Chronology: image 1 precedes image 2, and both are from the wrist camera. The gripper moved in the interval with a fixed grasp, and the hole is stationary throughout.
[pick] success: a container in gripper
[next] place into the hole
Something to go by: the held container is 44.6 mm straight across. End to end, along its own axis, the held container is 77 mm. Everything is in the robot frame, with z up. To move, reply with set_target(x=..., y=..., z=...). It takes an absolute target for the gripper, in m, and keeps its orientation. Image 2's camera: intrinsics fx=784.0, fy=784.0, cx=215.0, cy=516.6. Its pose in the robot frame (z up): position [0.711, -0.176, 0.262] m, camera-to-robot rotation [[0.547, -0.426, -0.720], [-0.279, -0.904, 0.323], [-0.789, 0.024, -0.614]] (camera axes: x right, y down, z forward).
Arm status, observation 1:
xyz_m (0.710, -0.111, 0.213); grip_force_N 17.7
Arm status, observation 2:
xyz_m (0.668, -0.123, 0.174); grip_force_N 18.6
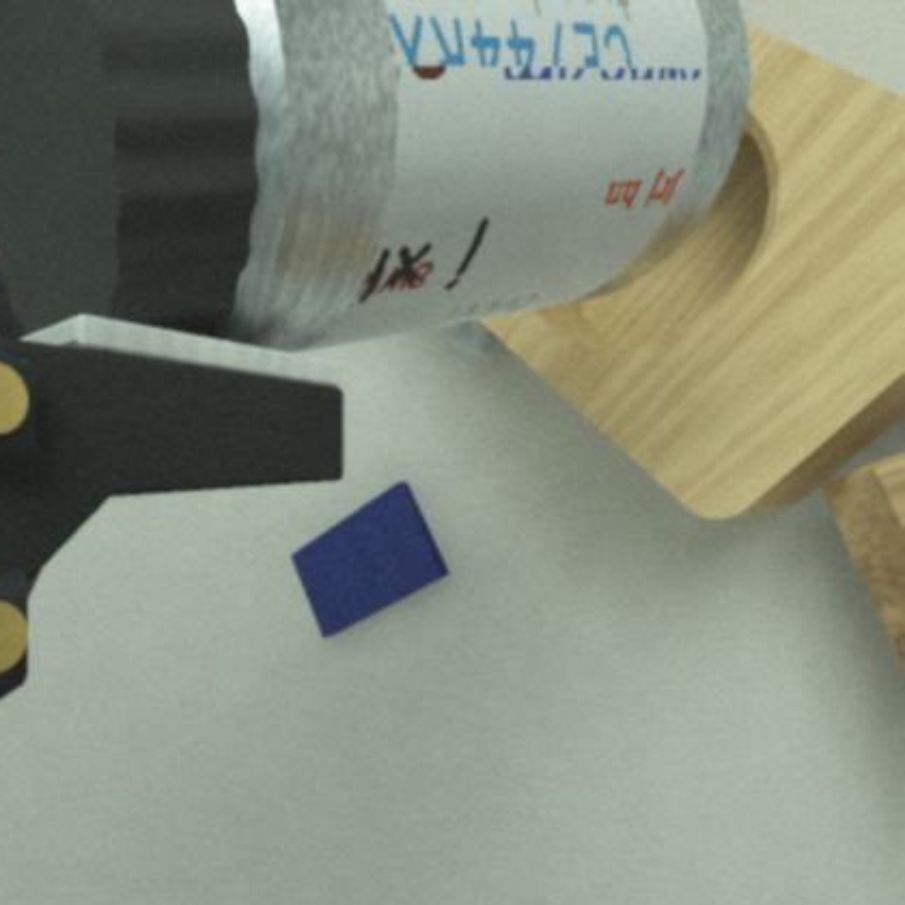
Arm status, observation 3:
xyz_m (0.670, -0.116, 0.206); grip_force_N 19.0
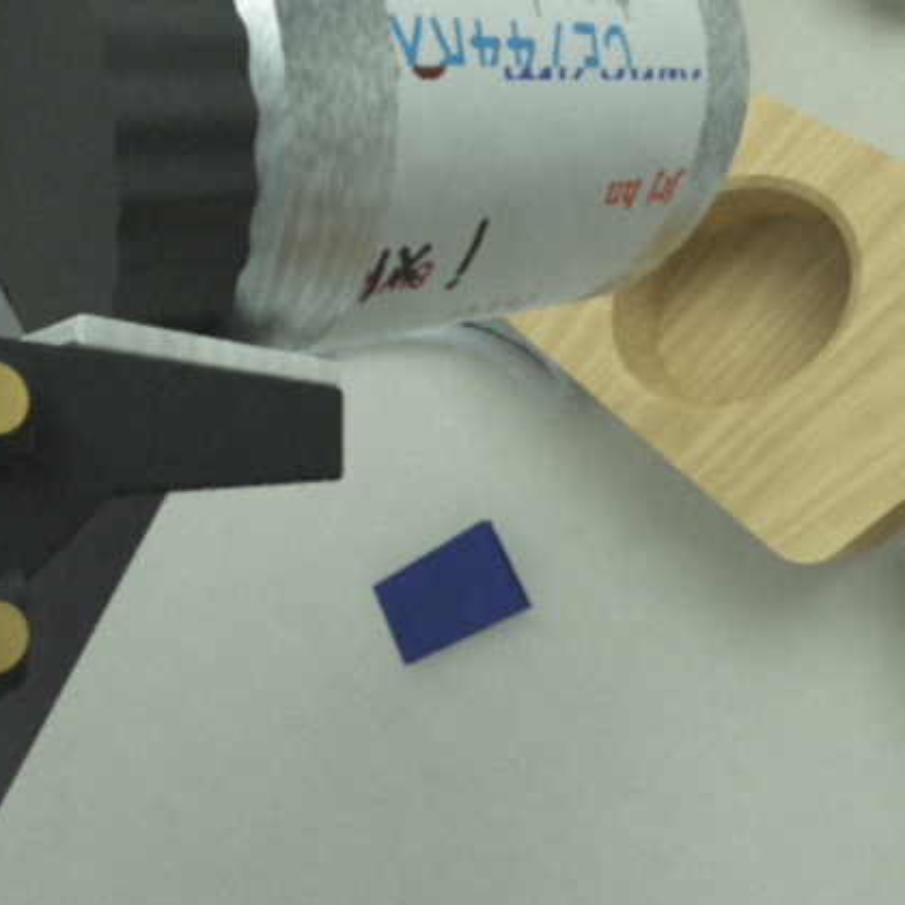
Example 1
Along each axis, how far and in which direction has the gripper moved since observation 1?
(-0.040, -0.005, -0.007)
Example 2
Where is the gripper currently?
(0.670, -0.116, 0.206)
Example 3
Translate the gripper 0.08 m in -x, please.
set_target(x=0.590, y=-0.116, z=0.206)
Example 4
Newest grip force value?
19.0 N
